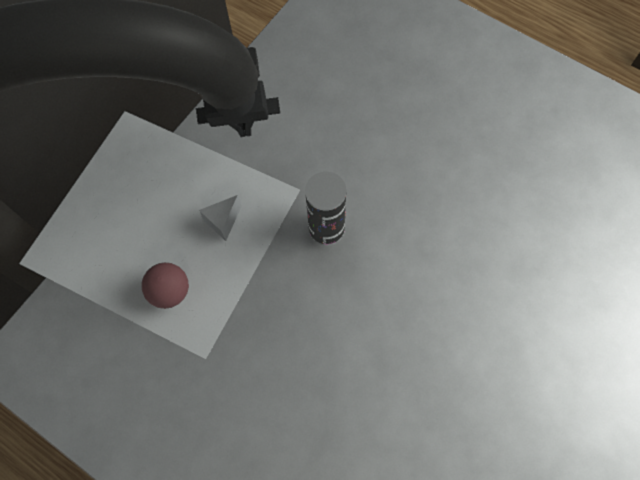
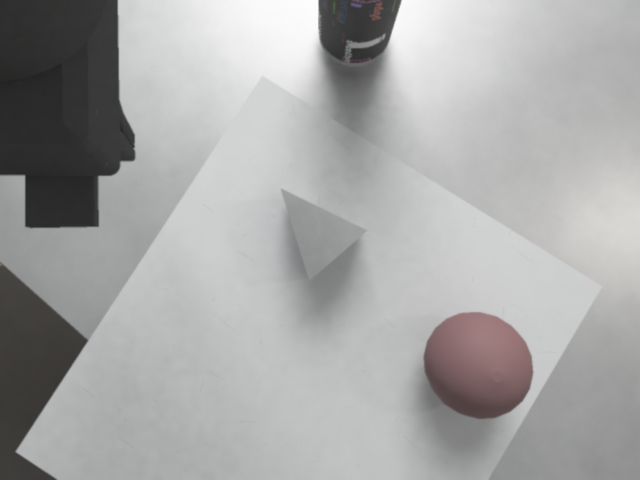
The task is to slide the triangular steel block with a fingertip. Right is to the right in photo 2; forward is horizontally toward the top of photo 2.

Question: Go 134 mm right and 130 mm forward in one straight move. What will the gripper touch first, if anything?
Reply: The can
